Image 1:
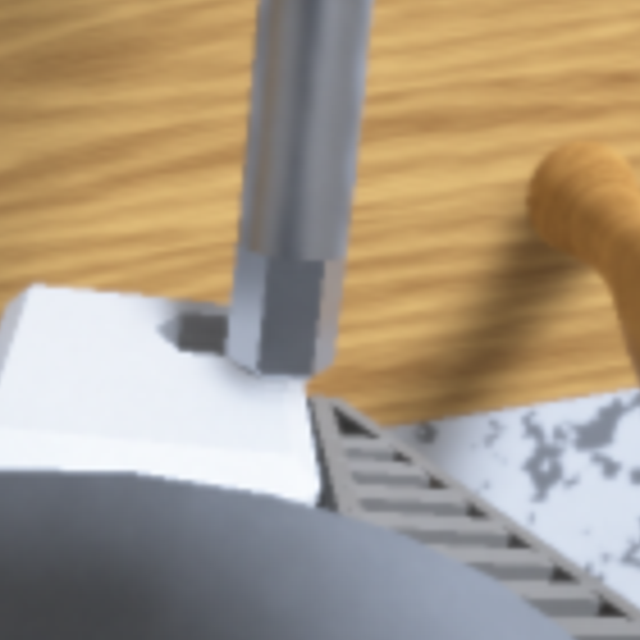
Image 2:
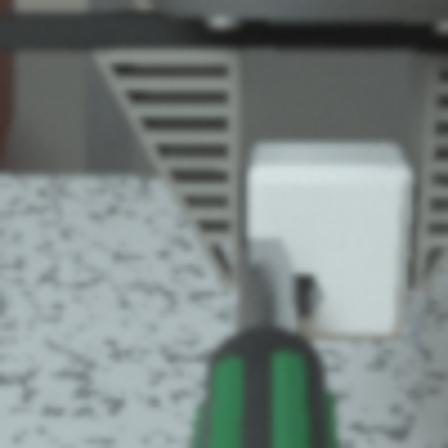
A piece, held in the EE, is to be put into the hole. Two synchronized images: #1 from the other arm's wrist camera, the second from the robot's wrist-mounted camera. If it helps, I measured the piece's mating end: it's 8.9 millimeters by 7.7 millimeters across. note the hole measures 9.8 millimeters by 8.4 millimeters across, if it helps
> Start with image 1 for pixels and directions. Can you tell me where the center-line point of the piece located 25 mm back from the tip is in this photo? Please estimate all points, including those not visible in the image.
(310, 58)
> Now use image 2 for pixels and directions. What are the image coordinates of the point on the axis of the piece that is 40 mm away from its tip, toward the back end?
(265, 399)
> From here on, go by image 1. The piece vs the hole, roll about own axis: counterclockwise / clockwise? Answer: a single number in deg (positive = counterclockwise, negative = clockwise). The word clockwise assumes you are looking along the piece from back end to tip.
0
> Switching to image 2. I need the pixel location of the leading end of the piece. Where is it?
(265, 255)
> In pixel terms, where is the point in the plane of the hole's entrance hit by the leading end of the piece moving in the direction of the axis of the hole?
(265, 252)
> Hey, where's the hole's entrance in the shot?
(298, 295)
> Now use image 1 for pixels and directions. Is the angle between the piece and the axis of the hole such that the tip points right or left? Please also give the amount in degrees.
Right, 2°
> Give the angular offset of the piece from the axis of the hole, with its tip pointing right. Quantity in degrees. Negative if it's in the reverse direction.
2
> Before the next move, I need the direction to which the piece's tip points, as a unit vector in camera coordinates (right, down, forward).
[-0.07, 0.96, 0.26]
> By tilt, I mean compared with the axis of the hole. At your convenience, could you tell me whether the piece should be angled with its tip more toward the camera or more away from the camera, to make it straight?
Away
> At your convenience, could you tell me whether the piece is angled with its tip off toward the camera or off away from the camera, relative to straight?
Toward
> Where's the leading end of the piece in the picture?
(279, 365)
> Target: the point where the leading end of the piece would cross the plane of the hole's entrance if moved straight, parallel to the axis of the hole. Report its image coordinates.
(277, 379)
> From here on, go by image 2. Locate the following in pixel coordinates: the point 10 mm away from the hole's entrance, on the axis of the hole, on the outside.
(298, 321)
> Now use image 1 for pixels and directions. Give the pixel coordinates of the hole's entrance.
(208, 334)
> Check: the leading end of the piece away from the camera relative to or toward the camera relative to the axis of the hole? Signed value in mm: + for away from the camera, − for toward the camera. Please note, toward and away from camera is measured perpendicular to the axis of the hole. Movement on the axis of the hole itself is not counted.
-7.3
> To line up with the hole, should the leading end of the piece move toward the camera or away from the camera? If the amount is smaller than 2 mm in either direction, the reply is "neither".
Away
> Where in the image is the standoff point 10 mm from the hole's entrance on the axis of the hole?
(220, 226)
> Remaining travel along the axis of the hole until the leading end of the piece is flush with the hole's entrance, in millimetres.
1.3 mm
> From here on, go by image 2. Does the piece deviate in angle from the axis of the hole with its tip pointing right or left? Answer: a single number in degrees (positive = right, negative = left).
-1
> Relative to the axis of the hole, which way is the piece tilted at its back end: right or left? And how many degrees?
Right, 1°
